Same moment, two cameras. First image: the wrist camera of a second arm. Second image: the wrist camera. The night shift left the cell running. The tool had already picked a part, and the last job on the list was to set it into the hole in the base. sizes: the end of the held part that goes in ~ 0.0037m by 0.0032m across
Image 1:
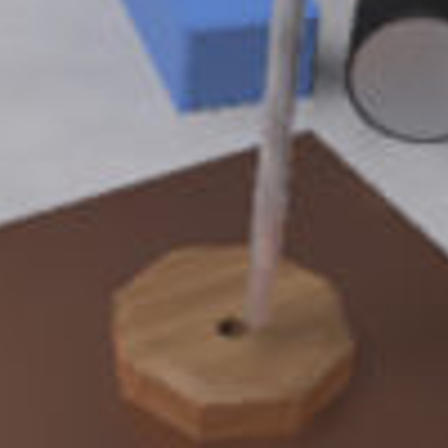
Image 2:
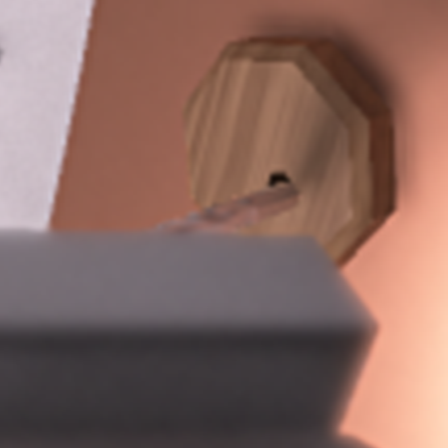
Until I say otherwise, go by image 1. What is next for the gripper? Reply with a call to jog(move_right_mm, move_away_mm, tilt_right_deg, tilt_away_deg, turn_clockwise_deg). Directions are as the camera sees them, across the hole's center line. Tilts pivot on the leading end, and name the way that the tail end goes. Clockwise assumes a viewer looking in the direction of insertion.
jog(-3.3, 2.0, -1, 0, 0)
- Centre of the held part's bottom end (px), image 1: (258, 321)
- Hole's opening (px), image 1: (232, 328)
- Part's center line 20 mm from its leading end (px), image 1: (270, 196)
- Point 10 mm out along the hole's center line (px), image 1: (237, 269)
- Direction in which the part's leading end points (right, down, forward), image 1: [-0.03, 0.84, 0.54]
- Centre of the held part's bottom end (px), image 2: (289, 194)
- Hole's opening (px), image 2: (280, 187)
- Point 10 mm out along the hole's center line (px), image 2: (236, 203)
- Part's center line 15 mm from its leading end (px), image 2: (221, 219)
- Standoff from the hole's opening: 3.3 mm
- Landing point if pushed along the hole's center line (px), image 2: (303, 189)
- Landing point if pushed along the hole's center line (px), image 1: (256, 340)
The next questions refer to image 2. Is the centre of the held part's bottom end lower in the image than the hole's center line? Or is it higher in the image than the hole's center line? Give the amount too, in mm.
1.3 mm lower
